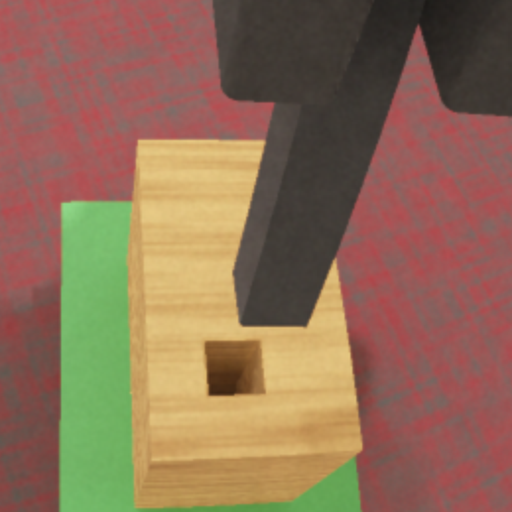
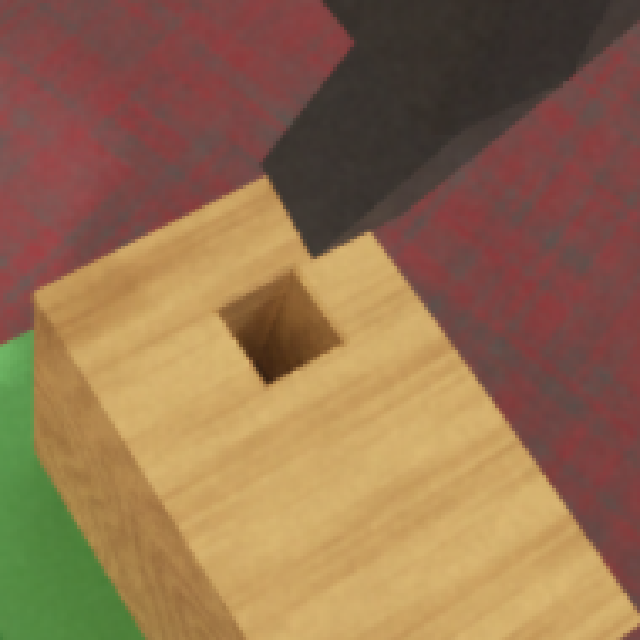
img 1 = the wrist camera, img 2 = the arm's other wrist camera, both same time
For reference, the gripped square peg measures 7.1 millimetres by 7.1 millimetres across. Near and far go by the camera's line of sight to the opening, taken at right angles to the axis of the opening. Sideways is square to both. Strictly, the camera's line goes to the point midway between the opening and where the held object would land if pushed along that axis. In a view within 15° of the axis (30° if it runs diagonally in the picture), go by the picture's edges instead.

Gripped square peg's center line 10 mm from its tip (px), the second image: (380,141)
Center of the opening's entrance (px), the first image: (235,366)
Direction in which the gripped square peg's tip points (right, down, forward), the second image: [-0.11, 0.25, 0.96]
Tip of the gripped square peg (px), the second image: (330,190)
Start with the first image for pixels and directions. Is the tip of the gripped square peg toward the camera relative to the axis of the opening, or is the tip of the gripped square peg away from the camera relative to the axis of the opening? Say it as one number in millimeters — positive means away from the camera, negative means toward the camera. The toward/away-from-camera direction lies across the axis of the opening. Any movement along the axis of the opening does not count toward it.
-0.1
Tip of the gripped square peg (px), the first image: (268,300)
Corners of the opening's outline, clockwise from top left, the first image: (204,340), (261,338), (266,393), (208,395)
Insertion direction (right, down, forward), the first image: [-0.01, 0.50, 0.86]
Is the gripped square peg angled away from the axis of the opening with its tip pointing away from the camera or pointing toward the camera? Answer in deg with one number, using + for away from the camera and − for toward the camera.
-13
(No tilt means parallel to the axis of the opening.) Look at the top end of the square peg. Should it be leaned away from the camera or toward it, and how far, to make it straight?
Toward the camera, 13 degrees
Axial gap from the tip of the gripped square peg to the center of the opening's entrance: 20.7 mm
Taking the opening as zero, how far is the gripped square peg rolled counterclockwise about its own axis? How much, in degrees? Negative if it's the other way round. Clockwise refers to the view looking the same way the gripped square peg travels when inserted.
-2
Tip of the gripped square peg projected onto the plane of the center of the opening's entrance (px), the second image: (280,324)
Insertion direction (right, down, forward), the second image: [-0.02, 0.47, 0.88]
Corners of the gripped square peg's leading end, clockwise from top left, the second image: (259,164), (349,122), (401,215), (311,261)
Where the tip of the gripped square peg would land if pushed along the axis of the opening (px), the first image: (235,366)
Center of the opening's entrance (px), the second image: (280,324)
